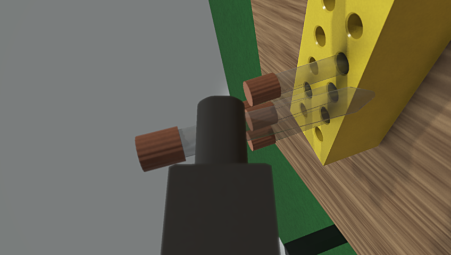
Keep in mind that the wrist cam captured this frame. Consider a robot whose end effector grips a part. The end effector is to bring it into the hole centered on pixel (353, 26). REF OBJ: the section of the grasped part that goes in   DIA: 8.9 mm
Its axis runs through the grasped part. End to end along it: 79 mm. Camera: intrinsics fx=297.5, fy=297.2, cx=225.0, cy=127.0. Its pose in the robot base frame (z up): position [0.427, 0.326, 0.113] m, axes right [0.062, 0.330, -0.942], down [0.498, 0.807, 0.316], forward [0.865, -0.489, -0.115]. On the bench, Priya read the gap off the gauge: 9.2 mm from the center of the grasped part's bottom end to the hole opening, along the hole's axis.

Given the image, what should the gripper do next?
Tilt the part's tail end 4° toward the bottom of the picture, pivoting on its tip. Shift the part 25.2 mm toward the top of the picture and 14.2 mm further from the camera. Then guide it straight in.

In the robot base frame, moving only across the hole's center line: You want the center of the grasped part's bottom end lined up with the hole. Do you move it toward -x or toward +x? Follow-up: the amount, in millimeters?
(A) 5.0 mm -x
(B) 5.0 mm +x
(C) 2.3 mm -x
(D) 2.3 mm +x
C

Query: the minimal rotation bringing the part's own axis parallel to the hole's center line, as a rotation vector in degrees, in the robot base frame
[-3, 4, 0]

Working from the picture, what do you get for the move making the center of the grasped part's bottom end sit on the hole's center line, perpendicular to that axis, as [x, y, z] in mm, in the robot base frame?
[-2.3, -28.8, 0.0]

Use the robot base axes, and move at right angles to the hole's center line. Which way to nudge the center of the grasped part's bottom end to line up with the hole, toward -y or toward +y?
-y

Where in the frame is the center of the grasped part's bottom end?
(373, 94)

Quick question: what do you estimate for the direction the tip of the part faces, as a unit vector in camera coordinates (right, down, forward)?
[0.96, -0.25, 0.15]

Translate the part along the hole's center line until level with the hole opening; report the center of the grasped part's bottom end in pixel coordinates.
(396, 86)

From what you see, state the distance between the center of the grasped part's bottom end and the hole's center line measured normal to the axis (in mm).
28.9 mm
